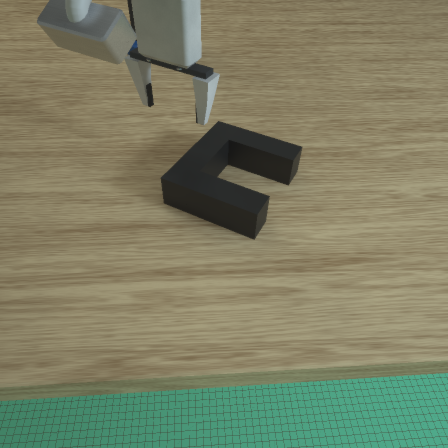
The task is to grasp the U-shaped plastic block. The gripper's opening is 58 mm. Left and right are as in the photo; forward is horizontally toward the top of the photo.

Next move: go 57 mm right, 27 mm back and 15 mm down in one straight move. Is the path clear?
Yes.
